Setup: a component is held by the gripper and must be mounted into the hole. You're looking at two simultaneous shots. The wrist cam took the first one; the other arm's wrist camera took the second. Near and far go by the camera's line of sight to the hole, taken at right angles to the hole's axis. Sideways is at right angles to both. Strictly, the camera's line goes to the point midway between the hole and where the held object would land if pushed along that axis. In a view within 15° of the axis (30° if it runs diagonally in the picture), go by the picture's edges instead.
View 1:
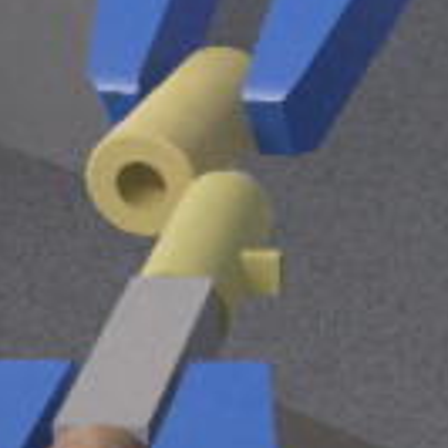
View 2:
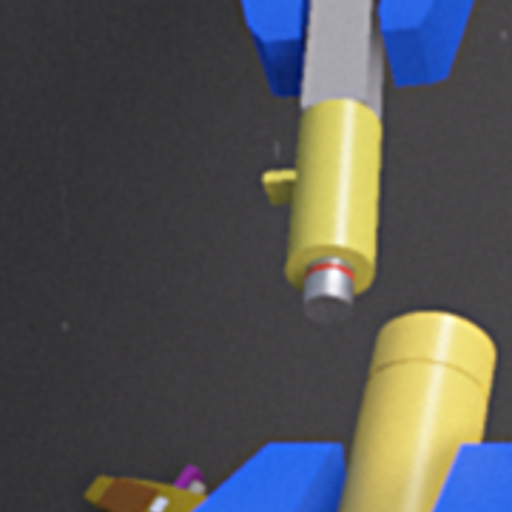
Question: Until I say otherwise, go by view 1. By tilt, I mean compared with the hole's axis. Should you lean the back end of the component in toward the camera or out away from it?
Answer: away

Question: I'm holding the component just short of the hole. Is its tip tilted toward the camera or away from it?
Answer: Away from the camera.

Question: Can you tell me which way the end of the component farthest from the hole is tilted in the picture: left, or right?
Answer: Right

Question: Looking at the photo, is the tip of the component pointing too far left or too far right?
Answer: It's pointing too far left.

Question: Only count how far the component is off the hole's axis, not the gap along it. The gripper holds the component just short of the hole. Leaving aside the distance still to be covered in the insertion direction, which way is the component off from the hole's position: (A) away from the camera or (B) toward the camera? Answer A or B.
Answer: B

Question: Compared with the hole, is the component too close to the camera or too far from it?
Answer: Too close

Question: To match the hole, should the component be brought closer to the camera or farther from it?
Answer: Farther

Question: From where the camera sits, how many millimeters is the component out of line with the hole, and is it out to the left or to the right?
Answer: 7.0 mm, to the right

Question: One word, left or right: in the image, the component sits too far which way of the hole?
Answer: right
